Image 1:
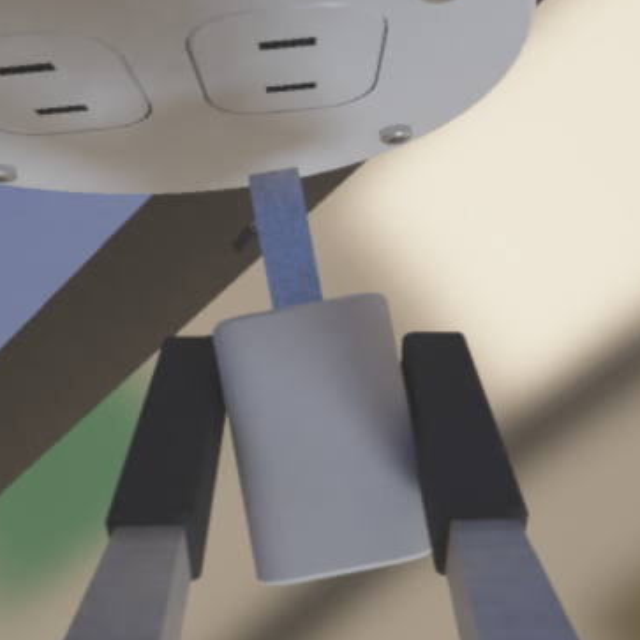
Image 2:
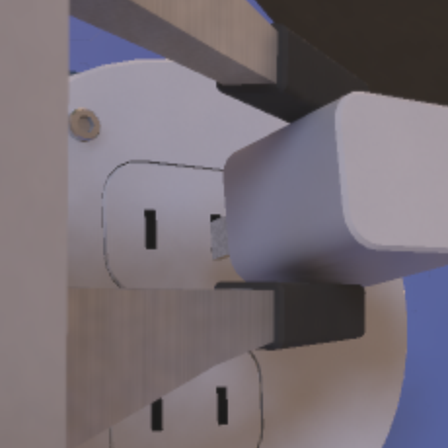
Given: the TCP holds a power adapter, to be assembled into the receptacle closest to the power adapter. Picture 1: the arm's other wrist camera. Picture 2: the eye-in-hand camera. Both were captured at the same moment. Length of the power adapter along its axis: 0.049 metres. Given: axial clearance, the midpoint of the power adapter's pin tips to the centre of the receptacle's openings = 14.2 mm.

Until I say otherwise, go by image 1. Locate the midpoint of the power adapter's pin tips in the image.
(276, 188)
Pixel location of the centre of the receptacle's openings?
(289, 67)
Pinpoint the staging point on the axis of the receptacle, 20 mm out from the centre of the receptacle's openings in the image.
(305, 221)
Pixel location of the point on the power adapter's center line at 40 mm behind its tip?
(332, 485)
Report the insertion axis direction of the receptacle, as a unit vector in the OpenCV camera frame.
[-0.10, -0.99, 0.01]
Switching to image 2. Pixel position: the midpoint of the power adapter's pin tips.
(248, 243)
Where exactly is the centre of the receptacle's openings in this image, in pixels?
(184, 231)
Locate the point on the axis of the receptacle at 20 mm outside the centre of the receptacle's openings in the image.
(246, 217)
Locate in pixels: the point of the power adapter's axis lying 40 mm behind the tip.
(390, 189)
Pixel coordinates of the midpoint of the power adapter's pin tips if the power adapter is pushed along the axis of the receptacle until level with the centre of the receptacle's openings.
(205, 251)
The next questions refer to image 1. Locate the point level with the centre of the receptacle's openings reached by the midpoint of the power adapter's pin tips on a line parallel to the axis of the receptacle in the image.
(265, 82)
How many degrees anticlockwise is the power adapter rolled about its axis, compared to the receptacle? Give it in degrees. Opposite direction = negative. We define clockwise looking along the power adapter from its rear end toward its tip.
0
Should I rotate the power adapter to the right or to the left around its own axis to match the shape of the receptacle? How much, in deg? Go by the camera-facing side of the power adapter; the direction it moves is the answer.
0°
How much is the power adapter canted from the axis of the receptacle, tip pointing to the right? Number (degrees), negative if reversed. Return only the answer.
-5
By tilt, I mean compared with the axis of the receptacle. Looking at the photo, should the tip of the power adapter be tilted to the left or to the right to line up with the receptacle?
To the right.
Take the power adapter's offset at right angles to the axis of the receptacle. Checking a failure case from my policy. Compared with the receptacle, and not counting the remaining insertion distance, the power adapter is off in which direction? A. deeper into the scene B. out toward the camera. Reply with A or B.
A
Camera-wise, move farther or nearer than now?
Nearer
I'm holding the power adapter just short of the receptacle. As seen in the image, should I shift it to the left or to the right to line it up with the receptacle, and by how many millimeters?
To the right, 3.3 mm
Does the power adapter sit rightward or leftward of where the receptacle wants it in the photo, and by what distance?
Leftward, 3.3 mm
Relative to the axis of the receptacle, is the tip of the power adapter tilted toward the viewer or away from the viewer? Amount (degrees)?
away, 3°
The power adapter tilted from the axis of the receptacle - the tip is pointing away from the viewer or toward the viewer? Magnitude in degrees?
away, 3°
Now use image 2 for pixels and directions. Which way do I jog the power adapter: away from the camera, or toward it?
toward
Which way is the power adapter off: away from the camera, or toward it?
away
